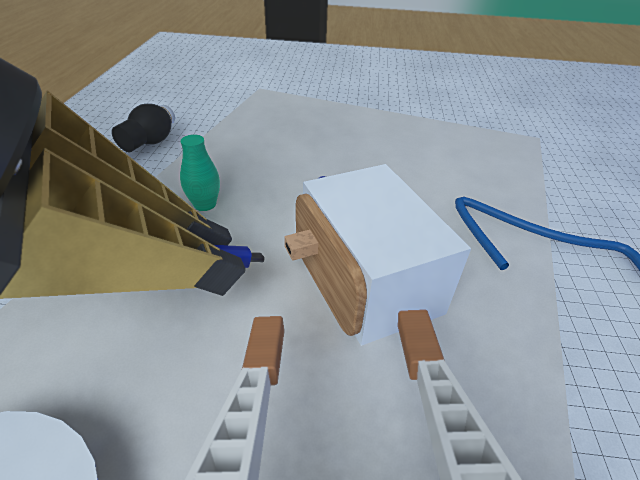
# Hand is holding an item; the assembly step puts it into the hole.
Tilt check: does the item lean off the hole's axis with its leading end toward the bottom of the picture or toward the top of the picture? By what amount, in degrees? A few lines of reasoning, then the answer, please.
Leading end at (261, 257)
10 mm back along its center line: (242, 256)
If it were straight, that would be at (241, 262)
The difference has a component of 5.7 px toward the top of the picture
At about 2.13 px/mm, that's 5.7 / 2.13 = 2.7 mm
Its rear end leans asin(2.7 / 10) = 16° that way, so its leading end points toward the bottom of the picture
=> 16° down

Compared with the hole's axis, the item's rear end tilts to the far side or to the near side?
near side

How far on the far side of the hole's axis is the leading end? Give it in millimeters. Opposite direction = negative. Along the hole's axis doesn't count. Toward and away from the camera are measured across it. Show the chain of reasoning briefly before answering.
Leading end at (261, 257), hole at (288, 248)
Gap along the axis ≈ 13.9 mm
Pushed straight in, it lands at (289, 250)
Its miss has a component of 0.4 px to the near side
Scale that way ≈ 0.49 px/mm
Offset = 0.4 / 0.49 = 0.8 mm
=> -0.8

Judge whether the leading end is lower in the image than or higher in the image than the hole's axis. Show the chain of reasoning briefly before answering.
Leading end at (261, 257), hole at (288, 248)
Gap along the axis ≈ 13.9 mm
Pushed straight in, it lands at (289, 250)
Its miss has a component of 1.9 px toward the bottom of the picture
Scale that way ≈ 2.03 px/mm
Offset = 1.9 / 2.03 = 0.9 mm
=> lower

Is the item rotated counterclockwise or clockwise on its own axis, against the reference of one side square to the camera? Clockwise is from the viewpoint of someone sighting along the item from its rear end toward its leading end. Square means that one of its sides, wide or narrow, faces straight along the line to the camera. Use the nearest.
clockwise

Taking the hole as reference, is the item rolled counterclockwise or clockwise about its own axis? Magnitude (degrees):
Can't tell exactly from this view: probably between 6° counterclockwise and 40° counterclockwise. I'd look again from closer, or from another side.
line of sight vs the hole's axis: 76°
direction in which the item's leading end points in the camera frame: [0.85, 0.04, 0.52]
